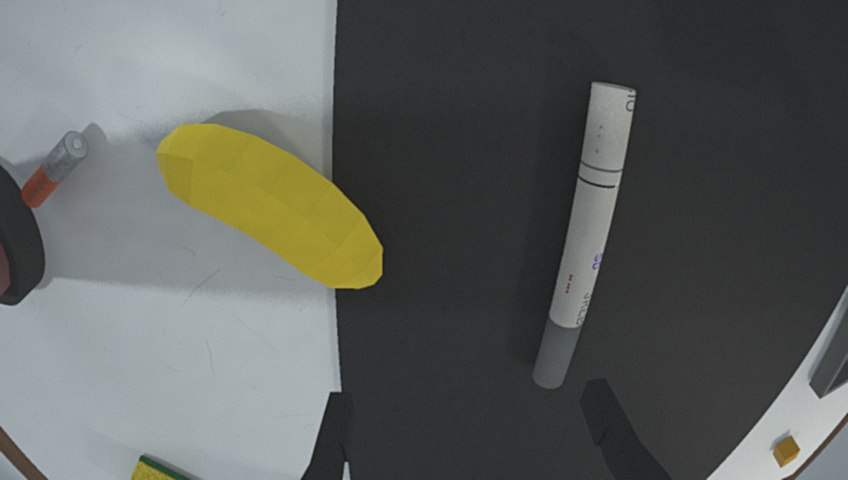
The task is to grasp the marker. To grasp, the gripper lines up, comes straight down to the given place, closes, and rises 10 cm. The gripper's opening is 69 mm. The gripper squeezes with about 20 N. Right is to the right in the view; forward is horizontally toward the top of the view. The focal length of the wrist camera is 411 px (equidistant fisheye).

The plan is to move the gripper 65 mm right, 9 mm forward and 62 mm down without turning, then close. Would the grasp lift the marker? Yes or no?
Yes

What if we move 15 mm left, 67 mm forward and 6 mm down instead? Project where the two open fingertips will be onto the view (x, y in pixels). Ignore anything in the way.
(264, 177) and (575, 172)

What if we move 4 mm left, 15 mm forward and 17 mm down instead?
(340, 326) and (565, 319)
